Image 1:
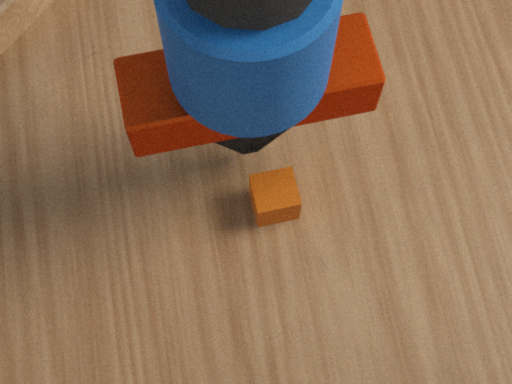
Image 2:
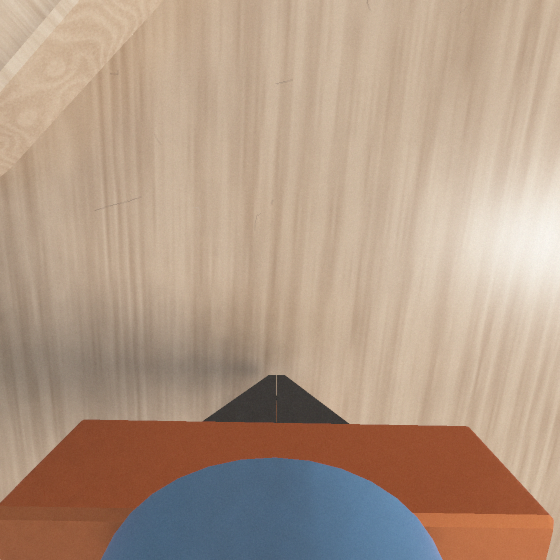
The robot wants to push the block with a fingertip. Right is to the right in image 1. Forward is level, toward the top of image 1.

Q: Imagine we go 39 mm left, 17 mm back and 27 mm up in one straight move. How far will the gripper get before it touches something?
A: All the way
